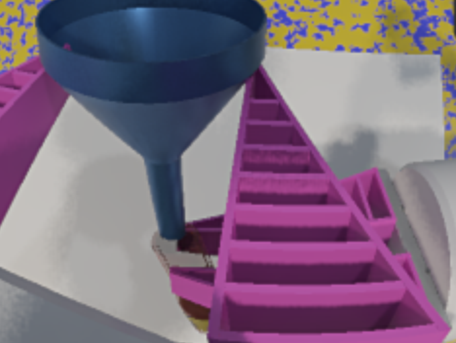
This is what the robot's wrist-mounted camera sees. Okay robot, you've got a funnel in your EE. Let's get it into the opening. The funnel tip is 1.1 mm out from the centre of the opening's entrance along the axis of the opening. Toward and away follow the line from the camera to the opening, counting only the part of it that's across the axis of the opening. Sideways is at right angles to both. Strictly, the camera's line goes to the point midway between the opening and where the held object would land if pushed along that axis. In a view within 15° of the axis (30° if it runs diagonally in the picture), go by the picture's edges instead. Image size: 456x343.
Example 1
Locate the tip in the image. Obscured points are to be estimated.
(172, 231)

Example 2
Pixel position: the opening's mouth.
(174, 238)

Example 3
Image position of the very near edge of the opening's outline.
(181, 251)

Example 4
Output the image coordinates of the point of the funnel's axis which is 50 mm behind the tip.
(158, 120)

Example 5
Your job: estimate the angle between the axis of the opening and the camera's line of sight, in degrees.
43°

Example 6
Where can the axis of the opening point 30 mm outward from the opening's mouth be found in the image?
(147, 180)

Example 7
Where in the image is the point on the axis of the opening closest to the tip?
(173, 236)

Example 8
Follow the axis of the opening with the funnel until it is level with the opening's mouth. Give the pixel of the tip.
(173, 233)

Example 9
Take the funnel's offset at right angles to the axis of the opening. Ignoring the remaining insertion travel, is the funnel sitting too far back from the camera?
Yes.

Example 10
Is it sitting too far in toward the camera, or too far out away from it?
Too far out away from it

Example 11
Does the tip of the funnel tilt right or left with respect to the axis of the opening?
left

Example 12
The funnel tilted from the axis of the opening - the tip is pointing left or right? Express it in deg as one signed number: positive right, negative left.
-12
